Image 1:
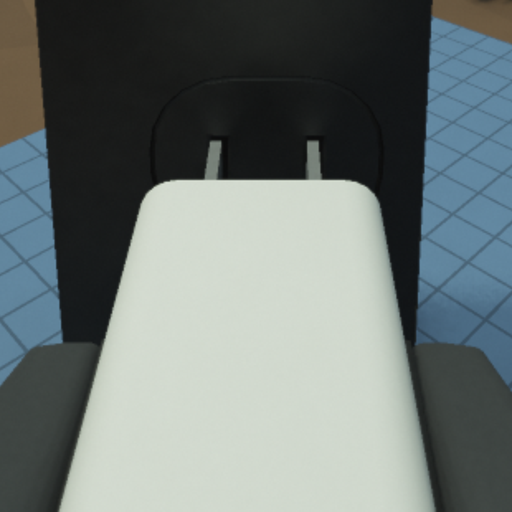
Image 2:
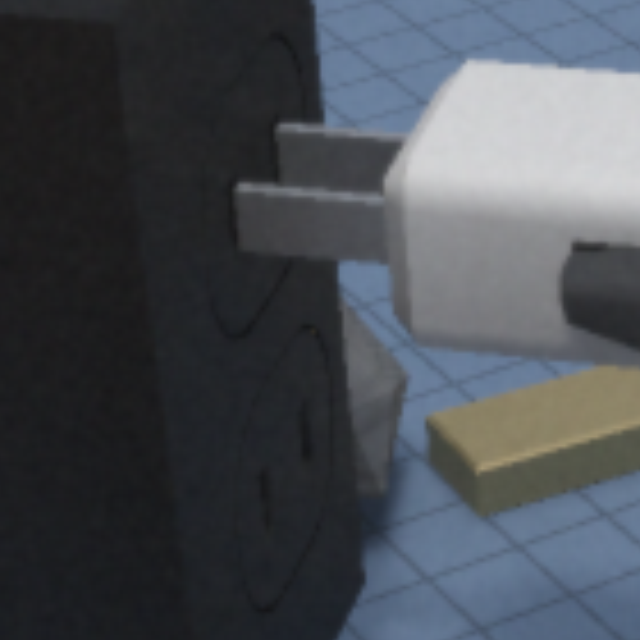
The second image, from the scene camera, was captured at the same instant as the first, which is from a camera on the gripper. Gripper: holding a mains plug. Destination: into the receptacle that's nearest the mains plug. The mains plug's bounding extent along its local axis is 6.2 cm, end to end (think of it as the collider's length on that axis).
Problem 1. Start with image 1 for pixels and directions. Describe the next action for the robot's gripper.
It's lined up and straight, so slide it straight in.
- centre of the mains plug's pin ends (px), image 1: (264, 160)
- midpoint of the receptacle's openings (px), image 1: (266, 161)
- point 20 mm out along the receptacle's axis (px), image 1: (262, 269)
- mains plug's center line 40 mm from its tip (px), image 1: (254, 438)
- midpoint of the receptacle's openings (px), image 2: (257, 186)
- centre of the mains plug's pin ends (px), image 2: (257, 185)
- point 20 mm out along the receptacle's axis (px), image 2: (460, 204)
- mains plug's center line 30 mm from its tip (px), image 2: (565, 213)
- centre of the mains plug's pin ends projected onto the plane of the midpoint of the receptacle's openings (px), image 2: (256, 185)
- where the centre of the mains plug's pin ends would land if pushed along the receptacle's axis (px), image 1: (264, 159)
